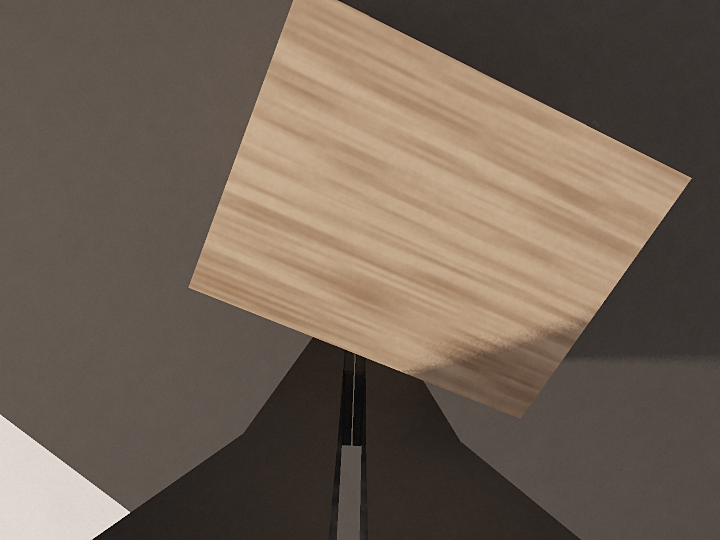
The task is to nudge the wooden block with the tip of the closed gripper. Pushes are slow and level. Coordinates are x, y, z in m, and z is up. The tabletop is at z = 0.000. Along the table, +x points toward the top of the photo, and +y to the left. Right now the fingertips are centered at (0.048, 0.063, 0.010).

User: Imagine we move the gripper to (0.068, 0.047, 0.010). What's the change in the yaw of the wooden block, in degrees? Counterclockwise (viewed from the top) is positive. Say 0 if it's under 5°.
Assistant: 23

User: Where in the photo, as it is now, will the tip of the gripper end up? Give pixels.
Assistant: (441, 262)
